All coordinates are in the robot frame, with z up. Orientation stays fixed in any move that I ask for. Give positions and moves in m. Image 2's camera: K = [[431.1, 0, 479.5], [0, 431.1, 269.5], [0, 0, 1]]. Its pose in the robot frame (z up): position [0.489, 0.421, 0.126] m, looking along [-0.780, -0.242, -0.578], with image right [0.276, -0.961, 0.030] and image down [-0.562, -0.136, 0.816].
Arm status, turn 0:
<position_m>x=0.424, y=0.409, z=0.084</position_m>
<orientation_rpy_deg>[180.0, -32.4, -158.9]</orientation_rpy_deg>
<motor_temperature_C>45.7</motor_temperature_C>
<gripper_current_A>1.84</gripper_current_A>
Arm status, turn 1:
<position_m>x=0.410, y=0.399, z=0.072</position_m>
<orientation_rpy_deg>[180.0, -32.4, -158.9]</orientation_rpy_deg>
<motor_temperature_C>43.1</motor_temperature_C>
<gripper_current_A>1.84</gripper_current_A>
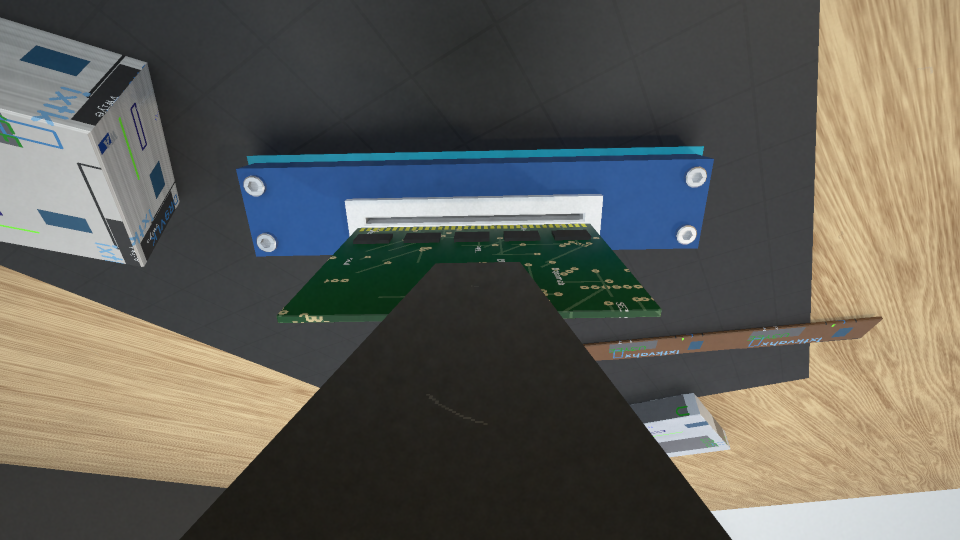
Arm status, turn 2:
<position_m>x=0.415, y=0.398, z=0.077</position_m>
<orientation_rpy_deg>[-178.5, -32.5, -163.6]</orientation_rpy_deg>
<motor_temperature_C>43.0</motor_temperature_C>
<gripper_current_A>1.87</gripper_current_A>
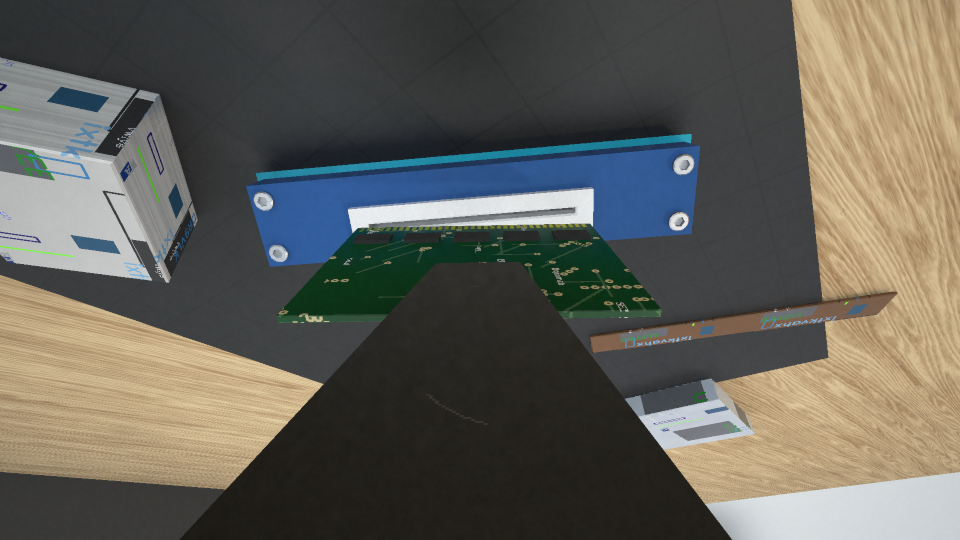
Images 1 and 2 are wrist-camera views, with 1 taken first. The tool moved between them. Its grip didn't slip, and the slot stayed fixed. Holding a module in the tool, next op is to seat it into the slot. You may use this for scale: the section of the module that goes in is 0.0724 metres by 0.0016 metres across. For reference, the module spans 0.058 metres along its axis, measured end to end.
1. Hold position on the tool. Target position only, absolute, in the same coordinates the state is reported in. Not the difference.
x=0.415, y=0.398, z=0.077
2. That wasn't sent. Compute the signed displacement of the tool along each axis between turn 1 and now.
x=0.005, y=-0.001, z=0.005
